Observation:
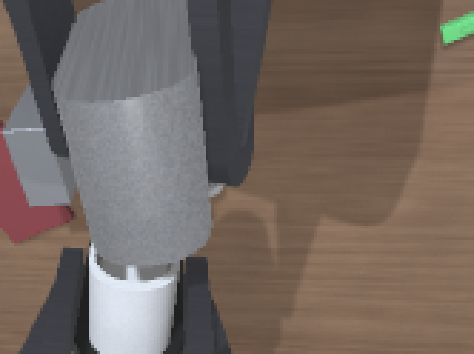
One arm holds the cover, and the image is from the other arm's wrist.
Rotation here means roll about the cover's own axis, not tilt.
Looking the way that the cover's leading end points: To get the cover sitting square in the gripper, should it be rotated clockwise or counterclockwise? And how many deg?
Clockwise, 28°

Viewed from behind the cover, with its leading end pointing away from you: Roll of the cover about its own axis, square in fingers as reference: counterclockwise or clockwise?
Counterclockwise

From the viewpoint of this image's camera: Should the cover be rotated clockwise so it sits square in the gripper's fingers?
Yes
